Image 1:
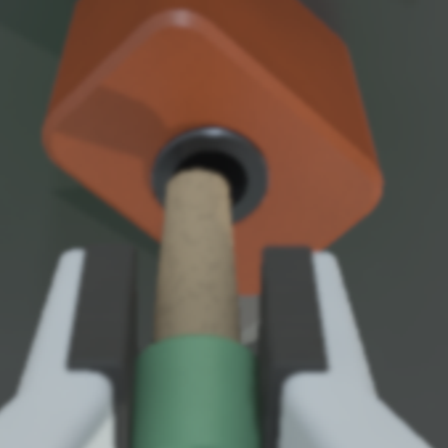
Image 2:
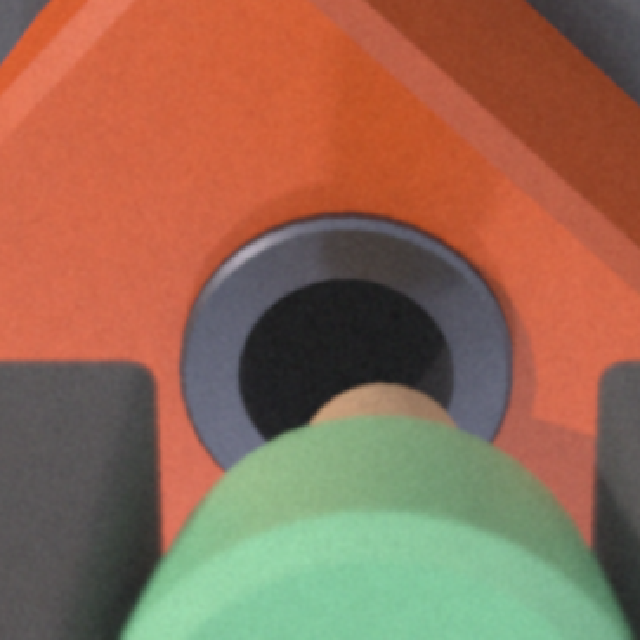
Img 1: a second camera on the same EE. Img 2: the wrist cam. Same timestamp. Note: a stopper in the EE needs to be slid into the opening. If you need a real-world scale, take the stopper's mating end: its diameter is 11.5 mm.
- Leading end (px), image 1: (197, 189)
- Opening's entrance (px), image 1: (210, 181)
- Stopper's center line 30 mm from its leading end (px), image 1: (197, 380)
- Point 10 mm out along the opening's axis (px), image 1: (210, 220)
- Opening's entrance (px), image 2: (346, 377)
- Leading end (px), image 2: (382, 472)
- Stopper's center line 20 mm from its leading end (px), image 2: (380, 584)
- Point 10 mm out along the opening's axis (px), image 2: (342, 478)
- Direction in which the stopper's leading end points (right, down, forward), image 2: [0.01, 0.07, 1.00]
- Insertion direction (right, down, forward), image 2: [0.00, -0.27, 0.96]
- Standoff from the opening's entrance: 5.5 mm
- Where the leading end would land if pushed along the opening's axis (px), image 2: (382, 417)
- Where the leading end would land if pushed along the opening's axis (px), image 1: (197, 168)
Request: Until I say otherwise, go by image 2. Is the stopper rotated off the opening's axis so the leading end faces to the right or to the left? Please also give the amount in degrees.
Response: Right, 1°
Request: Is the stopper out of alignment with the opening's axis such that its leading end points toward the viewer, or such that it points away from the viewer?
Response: Away
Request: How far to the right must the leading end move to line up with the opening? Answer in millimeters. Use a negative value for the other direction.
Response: -2.0
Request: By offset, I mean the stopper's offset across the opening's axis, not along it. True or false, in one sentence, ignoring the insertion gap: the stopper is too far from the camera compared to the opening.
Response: True, it is too far from the camera.
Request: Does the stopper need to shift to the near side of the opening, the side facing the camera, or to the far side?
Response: near
